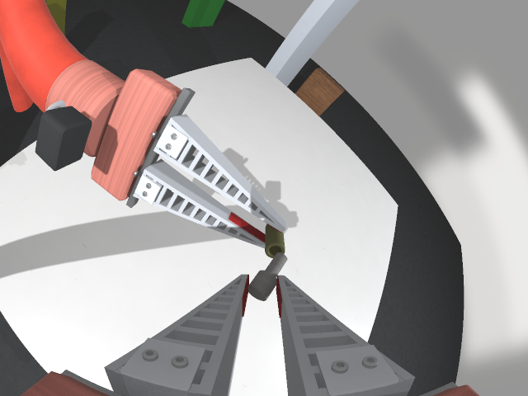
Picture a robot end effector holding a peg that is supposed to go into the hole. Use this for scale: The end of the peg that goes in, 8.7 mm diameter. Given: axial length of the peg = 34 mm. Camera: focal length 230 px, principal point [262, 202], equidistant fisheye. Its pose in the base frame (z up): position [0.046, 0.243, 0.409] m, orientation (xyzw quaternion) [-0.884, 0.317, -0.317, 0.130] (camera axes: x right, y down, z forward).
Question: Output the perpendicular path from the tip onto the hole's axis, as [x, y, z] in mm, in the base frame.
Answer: [-2.6, 3.4, -1.8]

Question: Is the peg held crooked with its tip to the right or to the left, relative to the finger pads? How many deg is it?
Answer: Right, 29°

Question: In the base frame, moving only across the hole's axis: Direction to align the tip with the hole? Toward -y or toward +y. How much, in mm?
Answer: +y, 3.4 mm

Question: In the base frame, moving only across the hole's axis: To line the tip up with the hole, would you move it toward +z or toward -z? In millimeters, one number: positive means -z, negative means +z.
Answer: 1.8

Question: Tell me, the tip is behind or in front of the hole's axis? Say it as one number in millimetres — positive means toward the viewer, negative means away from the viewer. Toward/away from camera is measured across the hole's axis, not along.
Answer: -1.0

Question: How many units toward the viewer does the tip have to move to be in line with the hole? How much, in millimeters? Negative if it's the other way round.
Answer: 1.0

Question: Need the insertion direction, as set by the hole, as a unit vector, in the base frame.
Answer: [0.80, 0.36, -0.47]

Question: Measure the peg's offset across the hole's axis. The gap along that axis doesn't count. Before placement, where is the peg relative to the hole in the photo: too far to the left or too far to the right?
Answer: It's too far to the right.

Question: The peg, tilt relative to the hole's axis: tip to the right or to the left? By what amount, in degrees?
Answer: Right, 31°

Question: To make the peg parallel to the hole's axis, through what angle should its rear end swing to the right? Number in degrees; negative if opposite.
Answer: 31

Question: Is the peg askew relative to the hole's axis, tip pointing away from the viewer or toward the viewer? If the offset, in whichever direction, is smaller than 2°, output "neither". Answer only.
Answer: Toward

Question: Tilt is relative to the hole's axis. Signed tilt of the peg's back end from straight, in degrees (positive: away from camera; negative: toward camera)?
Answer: +11°

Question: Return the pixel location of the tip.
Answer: [281, 256]

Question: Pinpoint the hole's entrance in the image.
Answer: [275, 251]

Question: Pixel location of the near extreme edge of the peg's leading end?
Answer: [281, 252]

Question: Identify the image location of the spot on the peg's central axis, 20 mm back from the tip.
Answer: [267, 278]

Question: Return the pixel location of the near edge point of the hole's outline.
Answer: [274, 246]

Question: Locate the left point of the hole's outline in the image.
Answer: [268, 251]

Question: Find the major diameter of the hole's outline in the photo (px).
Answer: 13 px

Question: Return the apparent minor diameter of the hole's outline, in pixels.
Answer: 10 px

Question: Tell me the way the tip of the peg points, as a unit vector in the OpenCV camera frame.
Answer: [0.51, -0.57, 0.64]

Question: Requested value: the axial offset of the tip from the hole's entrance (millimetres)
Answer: 5.2 mm

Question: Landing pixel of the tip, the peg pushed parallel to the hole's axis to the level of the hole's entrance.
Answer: [281, 252]

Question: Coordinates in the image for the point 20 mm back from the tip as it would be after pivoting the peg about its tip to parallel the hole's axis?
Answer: [283, 277]

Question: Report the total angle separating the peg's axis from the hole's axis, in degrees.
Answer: 33°
